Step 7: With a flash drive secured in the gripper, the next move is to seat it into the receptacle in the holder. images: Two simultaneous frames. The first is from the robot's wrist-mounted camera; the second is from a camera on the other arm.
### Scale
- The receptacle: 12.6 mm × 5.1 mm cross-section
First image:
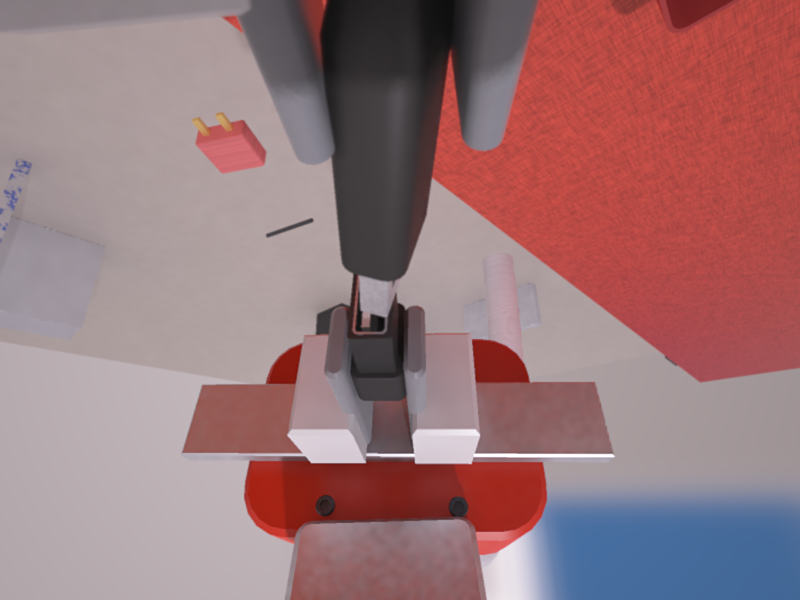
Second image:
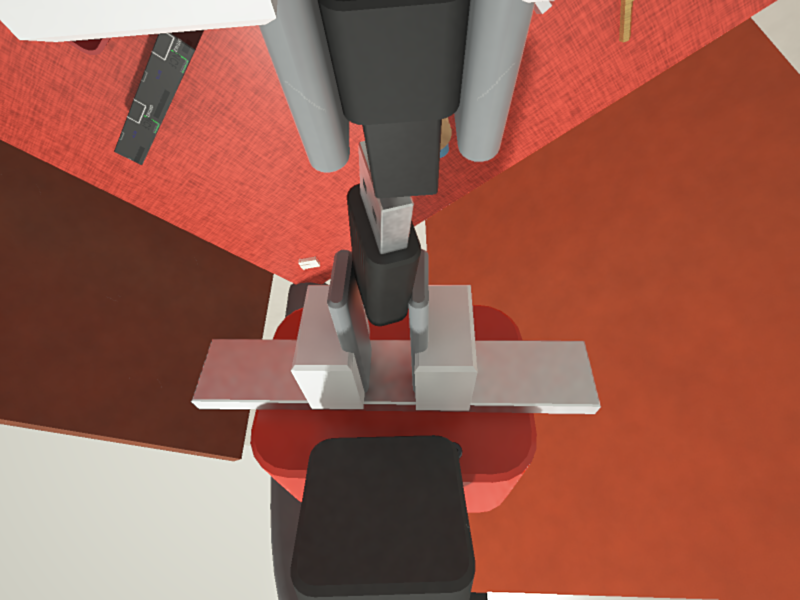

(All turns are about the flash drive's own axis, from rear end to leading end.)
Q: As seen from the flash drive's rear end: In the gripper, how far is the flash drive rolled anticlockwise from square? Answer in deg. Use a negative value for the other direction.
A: -18.4
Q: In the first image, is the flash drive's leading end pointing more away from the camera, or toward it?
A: Away
